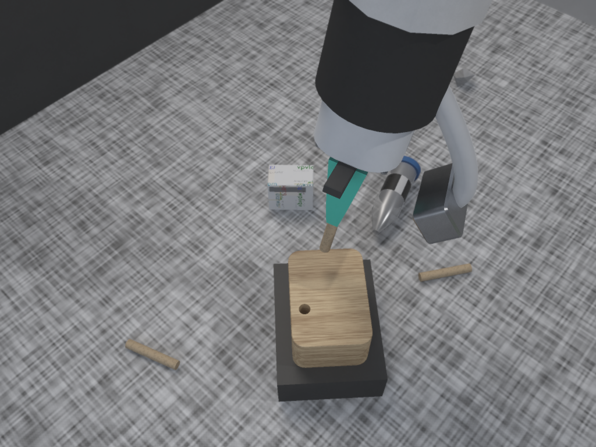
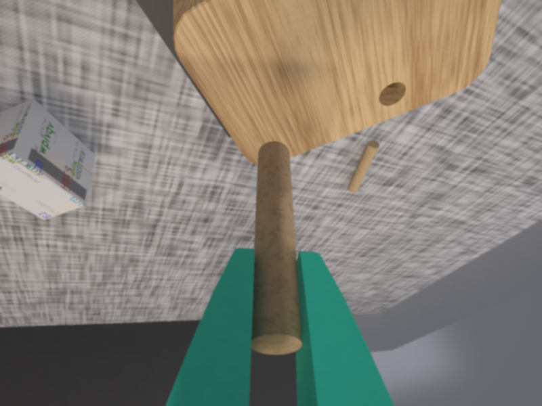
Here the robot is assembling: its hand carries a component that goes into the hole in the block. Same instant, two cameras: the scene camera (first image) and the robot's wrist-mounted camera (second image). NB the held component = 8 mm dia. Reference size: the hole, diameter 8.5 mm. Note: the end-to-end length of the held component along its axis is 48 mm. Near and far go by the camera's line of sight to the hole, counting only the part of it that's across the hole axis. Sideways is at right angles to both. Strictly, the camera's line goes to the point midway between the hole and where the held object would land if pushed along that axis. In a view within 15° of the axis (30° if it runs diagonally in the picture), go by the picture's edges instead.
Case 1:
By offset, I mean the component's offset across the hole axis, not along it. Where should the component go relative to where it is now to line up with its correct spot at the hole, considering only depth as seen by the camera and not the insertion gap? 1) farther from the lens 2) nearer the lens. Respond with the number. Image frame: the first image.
2
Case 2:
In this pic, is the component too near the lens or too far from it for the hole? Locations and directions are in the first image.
Too far
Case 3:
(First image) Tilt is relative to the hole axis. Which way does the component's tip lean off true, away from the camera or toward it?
Toward
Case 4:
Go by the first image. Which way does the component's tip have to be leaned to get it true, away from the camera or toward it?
Away
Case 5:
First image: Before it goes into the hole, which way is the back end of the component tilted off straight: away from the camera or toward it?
The back end is tilted 8° away from the camera.
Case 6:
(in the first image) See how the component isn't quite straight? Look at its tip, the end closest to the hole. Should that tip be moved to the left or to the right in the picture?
Right
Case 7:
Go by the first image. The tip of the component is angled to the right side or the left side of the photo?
It is angled to the left side.
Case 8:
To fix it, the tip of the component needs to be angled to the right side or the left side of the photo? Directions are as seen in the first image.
It needs to be angled to the right side.
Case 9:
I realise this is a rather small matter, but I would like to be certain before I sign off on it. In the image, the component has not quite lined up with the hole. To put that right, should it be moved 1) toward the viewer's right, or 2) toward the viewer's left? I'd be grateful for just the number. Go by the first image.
2
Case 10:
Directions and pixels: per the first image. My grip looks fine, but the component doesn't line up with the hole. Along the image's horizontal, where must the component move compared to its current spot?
To the left of it.
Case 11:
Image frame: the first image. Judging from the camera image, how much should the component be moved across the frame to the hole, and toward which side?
13 mm toward the left
